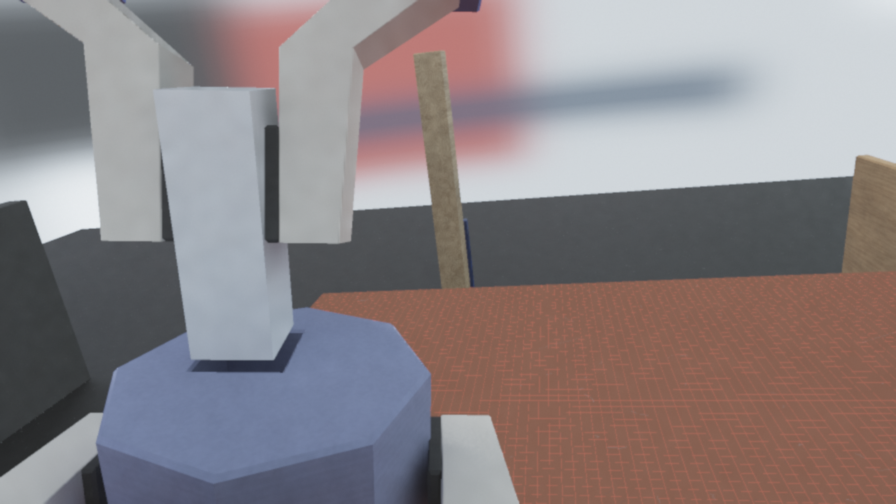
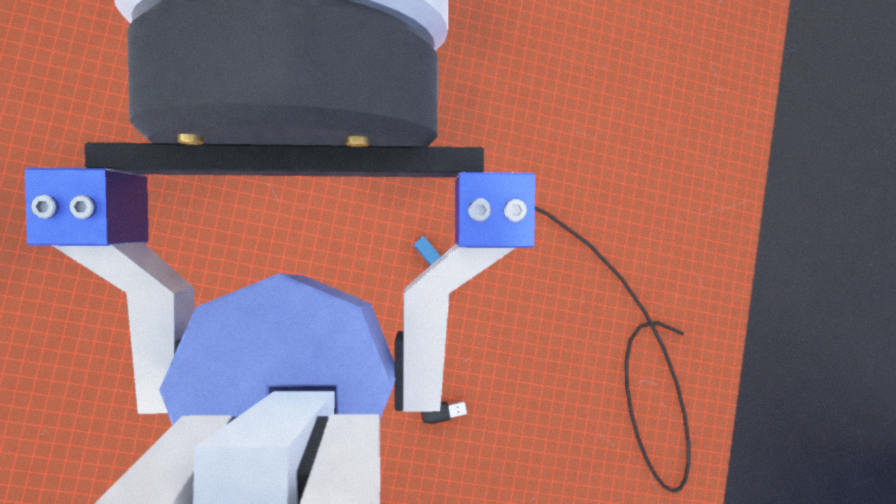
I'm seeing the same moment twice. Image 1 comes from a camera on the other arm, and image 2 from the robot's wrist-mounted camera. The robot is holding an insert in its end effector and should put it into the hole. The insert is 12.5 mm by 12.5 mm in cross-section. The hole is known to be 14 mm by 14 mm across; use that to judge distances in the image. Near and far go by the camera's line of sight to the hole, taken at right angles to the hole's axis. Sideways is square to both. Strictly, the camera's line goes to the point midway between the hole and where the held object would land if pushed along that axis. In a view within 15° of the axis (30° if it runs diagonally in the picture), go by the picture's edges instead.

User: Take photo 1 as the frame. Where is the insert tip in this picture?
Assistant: (245,340)
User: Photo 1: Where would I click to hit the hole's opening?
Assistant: (250,349)
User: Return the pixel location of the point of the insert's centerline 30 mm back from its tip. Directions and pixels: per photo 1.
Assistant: (226,157)
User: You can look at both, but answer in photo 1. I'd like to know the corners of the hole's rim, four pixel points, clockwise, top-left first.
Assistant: (223,329), (303,330), (282,371), (189,370)
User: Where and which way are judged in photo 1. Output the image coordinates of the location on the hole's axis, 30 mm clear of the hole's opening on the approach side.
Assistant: (232,167)
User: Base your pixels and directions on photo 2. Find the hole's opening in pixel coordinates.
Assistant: (301,420)
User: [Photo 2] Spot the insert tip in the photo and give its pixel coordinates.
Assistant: (303,422)
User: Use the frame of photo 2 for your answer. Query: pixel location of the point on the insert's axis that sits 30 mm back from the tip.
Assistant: (261,470)
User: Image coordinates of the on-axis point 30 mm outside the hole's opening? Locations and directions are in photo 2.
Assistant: (259,467)
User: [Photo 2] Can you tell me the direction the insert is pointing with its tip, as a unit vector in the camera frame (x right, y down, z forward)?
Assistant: [-0.04, 0.06, 1.00]
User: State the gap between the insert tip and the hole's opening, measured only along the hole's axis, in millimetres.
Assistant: 1 mm
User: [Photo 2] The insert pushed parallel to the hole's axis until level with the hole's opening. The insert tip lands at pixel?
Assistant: (304,420)
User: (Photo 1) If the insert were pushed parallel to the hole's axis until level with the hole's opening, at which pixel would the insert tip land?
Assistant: (246,349)
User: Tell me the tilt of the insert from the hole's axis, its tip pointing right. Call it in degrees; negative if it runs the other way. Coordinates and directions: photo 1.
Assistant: 0
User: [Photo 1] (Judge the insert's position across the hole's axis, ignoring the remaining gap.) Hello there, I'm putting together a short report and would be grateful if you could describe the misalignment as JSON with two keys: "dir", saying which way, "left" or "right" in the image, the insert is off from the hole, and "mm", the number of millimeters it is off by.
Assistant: {"dir": "left", "mm": 1}
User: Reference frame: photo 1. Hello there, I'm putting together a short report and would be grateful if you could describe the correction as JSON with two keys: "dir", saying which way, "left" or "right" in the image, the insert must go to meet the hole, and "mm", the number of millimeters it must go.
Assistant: {"dir": "right", "mm": 1}
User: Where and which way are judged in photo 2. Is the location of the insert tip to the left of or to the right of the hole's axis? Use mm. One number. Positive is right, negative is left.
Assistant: 1
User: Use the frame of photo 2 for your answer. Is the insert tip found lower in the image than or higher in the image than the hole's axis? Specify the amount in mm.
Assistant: 0 mm
